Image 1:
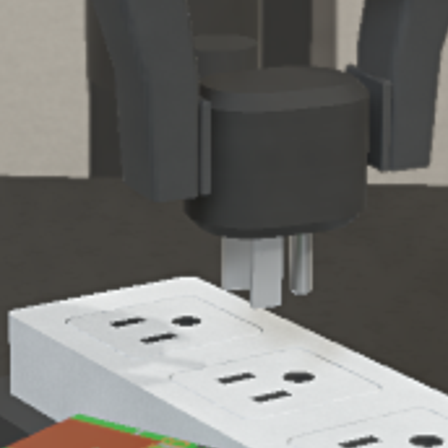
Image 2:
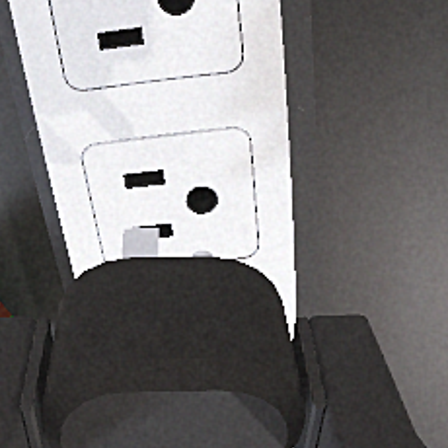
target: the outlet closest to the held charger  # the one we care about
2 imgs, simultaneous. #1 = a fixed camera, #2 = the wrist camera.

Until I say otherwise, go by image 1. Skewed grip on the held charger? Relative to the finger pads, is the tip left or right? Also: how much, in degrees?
Left, 1°
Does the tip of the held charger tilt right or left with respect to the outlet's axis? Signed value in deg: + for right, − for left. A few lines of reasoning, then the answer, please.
Tip at [274, 294]
30 mm back along its center line: [276, 149]
If it were straight, that would be at [274, 150]
The difference has a component of 1.7 px right
At about 5.09 px/mm, that's 1.7 / 5.09 = 0.3 mm
Its tail end leans asin(0.3 / 30) = 1° that way, so its tip points left
=> -1
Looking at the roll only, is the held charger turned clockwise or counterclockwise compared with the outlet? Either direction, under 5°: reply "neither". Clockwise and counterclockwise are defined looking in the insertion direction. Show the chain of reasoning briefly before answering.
Across its tip, its midline runs from [237, 299] to [310, 289]
Matched to the outlet, that would run from [239, 301] to [307, 288]
So it's rolled about 7° clockwise
=> Clockwise
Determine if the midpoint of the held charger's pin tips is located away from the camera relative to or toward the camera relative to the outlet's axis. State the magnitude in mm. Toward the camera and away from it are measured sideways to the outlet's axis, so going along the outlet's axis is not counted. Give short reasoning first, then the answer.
Image 1: tip at [274, 294], outlet at [274, 382]
Image 2: tip at [170, 259], outlet at [173, 203]
Let g be the gap along the axis, d the offset away from image 1's camera, and s the offset to the right in image 1
s ≈ -0.2 mm
In image 1 it looks 17.5 mm out along the axis: 0.94 g + 0.34 d = 17.5
In image 2 it looks 10.4 mm out along the axis: 0.5 g - 0.77 d + 0.39 s = 10.4
Solving: g = 19.1 mm, d = -1.2 mm
=> Toward, 1.2 mm
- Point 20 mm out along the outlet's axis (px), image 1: [275, 288]
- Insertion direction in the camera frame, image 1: [0.00, 0.97, 0.24]
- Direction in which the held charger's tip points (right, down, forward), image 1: [-0.01, 0.97, 0.23]
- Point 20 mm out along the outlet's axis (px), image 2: [173, 258]
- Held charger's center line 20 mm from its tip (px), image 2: [171, 329]
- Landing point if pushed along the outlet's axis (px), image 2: [170, 207]
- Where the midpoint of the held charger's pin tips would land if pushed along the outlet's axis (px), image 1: [273, 384]
